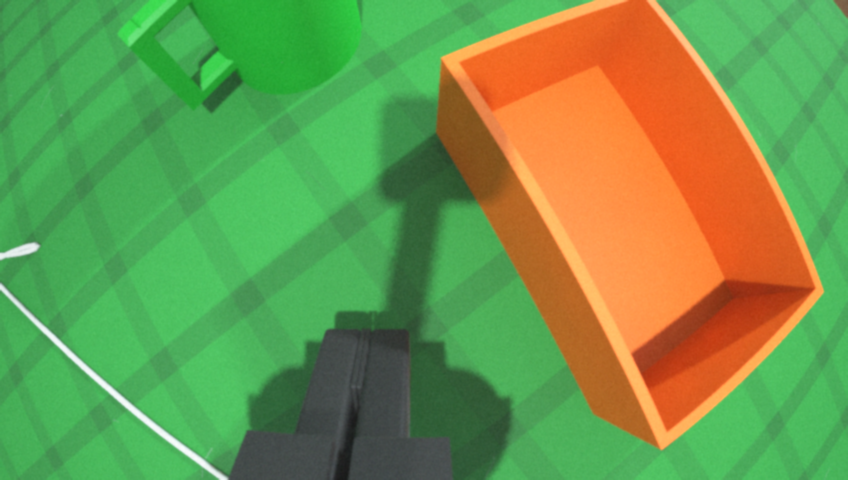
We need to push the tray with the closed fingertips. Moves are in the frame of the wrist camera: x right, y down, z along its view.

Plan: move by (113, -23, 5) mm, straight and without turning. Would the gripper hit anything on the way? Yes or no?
Yes

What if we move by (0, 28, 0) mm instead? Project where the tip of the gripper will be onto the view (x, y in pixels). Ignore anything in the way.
(370, 419)
